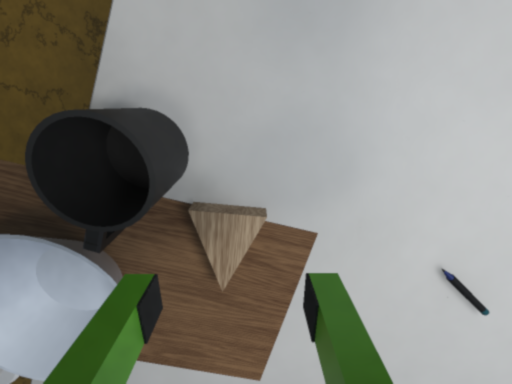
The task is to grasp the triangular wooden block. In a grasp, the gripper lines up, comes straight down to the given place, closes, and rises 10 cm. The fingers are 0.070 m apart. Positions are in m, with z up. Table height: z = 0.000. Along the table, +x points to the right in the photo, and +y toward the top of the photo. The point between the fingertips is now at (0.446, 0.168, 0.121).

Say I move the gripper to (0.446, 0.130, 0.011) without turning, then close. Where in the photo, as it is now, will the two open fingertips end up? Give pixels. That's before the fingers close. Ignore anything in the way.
(207, 239) and (279, 239)

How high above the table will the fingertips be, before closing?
0.011 m

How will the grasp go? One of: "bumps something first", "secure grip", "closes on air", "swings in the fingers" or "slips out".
bumps something first

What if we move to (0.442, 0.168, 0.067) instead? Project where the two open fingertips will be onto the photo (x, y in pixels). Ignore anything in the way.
(182, 234) and (282, 234)

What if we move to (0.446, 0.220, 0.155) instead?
(93, 228) and (339, 227)

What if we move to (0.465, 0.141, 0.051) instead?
(221, 253) and (309, 253)

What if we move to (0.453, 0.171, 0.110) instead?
(180, 271) and (313, 270)
